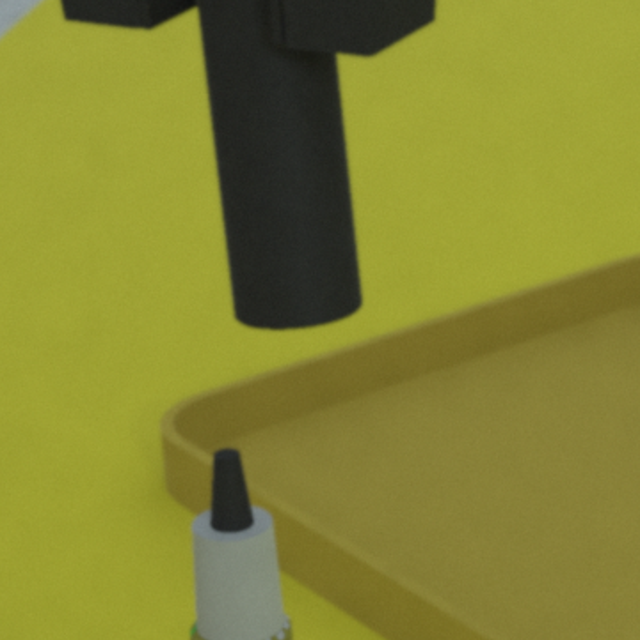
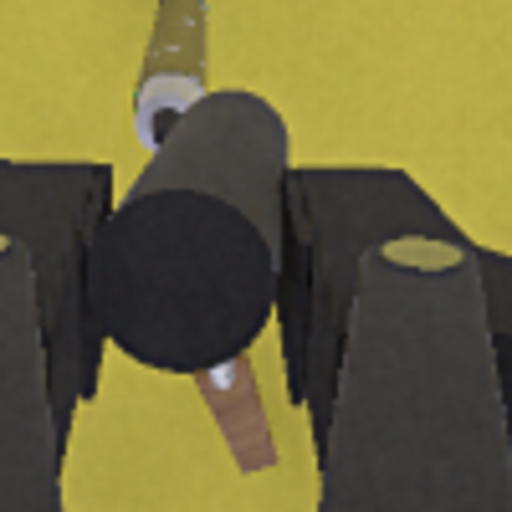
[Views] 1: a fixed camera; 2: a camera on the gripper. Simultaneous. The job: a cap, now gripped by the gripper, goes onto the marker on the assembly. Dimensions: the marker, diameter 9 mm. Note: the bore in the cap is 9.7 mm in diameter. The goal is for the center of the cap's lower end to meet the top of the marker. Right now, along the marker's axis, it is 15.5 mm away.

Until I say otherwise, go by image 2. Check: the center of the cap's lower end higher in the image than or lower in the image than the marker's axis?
higher
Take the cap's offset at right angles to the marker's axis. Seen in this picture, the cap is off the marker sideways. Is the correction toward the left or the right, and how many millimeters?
Toward the left, 7.7 mm
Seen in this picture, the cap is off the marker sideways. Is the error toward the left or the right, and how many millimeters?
Toward the right, 7.7 mm
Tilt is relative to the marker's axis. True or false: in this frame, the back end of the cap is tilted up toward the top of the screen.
True
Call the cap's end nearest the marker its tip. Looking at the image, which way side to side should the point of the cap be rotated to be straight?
Left
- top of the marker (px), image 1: [226, 454]
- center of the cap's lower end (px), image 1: [299, 311]
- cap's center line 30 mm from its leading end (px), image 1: [265, 9]
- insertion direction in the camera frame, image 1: [0.04, 0.93, 0.38]
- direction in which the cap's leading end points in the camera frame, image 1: [0.09, 0.96, 0.27]
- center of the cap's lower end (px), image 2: [231, 146]
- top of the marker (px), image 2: [165, 139]
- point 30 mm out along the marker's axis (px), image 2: [155, 216]
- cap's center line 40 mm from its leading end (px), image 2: [193, 247]
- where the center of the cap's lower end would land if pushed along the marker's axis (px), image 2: [228, 114]
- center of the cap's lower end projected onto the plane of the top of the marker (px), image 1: [308, 454]
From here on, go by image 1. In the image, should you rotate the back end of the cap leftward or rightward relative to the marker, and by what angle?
Rightward, 2°
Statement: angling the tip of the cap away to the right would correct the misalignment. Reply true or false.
false
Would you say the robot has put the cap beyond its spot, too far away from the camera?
No
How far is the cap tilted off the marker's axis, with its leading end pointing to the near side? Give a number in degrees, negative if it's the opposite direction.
+6
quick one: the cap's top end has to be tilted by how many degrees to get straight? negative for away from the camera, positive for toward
+6°
